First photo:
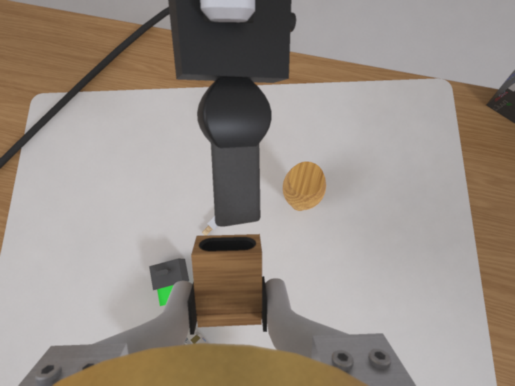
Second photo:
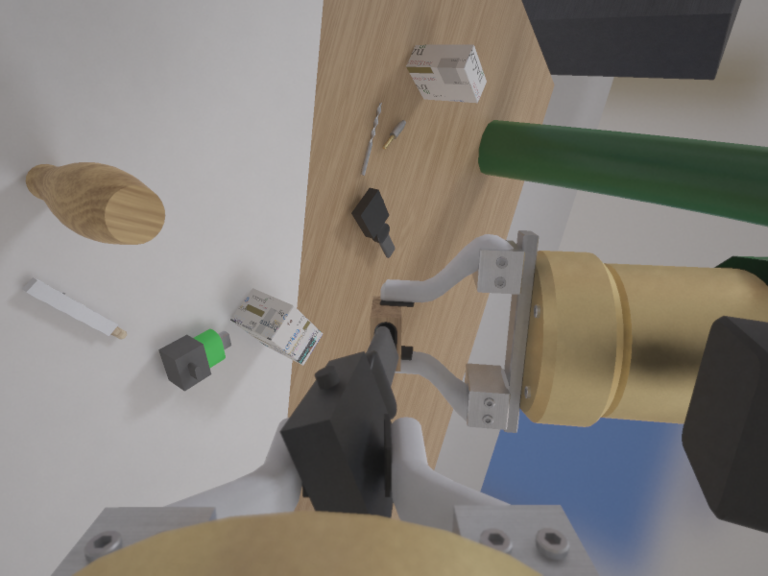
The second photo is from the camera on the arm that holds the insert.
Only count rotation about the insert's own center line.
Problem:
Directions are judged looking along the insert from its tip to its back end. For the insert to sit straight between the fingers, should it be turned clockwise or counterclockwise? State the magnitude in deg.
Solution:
20° counterclockwise

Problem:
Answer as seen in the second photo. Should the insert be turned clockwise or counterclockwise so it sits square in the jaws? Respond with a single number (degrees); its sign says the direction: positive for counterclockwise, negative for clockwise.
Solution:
-20

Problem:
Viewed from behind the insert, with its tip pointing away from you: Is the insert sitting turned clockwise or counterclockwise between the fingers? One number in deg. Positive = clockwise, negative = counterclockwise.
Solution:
-20

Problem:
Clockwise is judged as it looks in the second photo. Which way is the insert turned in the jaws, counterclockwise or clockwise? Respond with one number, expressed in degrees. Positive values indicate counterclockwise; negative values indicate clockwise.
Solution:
20
